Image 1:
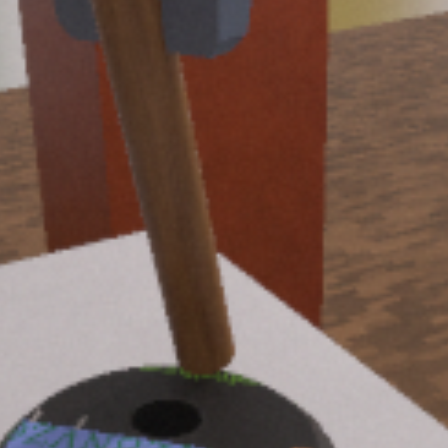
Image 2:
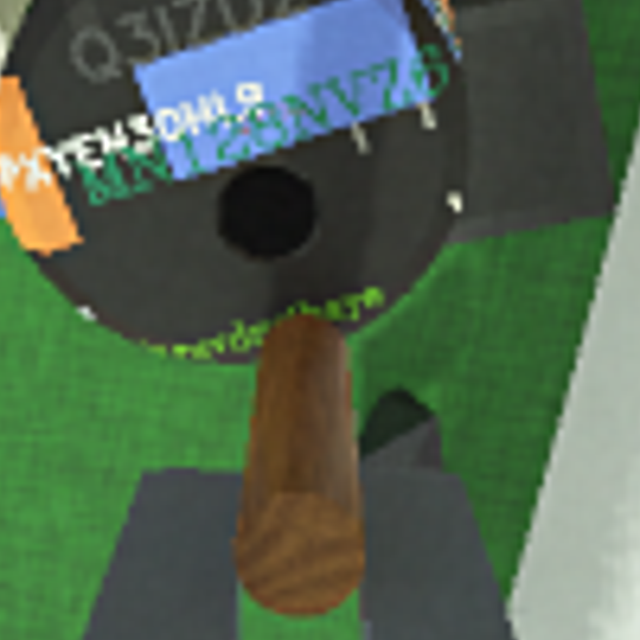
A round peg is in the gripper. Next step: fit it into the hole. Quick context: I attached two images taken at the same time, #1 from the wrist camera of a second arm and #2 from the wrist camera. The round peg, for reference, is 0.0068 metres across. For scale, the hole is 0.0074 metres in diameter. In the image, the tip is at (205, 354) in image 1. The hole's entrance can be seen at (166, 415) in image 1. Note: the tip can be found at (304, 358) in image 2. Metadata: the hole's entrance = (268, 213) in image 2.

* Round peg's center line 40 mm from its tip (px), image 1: (136, 31)
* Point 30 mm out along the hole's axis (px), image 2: (259, 383)
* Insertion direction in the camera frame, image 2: [-0.01, -0.26, 0.96]
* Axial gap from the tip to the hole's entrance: 1 mm
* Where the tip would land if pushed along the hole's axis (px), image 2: (304, 353)
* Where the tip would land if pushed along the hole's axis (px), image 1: (206, 361)
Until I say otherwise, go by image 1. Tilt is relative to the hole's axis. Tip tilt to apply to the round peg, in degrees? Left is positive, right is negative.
+8°
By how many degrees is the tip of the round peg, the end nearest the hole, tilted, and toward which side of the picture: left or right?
8° to the right
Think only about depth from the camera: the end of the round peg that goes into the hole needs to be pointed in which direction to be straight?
Toward the camera
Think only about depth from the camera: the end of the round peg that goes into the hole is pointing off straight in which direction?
Away from the camera
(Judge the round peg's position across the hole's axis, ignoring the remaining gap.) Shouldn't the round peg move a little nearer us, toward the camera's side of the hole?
Yes
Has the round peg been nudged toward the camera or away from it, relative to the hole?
Away from it
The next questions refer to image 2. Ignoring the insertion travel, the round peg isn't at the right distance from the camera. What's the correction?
Bring it closer to the camera.
